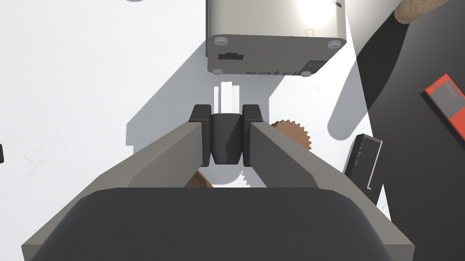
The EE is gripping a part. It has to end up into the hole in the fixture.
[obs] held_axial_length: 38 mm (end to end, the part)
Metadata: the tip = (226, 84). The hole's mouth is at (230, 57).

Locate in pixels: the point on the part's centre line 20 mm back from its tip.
(226, 126)

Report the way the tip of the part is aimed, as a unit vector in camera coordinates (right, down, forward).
[0.00, -0.99, 0.14]

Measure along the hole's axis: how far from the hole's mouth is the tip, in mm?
13.8 mm

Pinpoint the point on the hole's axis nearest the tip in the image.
(230, 84)

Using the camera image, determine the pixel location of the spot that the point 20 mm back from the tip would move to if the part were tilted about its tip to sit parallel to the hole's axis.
(226, 126)

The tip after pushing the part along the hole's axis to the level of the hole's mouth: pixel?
(226, 56)

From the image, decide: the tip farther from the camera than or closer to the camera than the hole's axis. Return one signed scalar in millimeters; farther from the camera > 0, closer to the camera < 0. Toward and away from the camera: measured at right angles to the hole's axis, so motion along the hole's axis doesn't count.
-0.6
